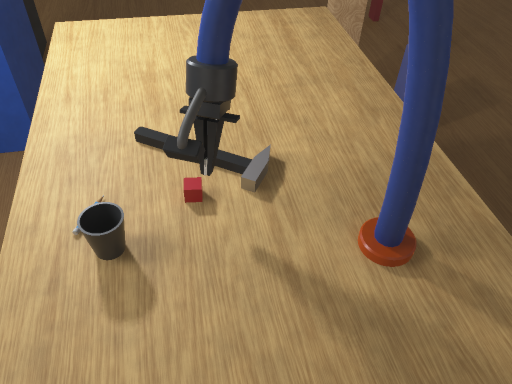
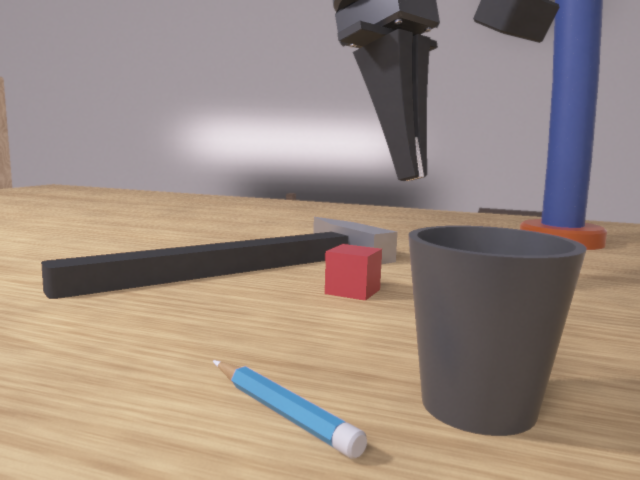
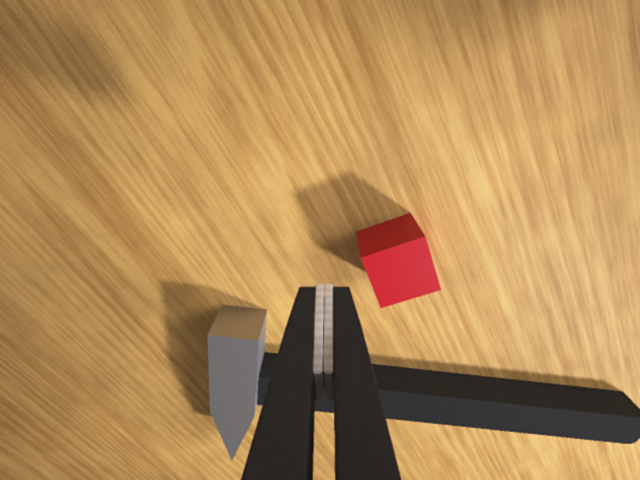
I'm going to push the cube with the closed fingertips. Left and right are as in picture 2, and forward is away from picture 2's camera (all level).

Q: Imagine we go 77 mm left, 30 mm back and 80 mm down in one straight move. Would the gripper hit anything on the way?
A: Yes
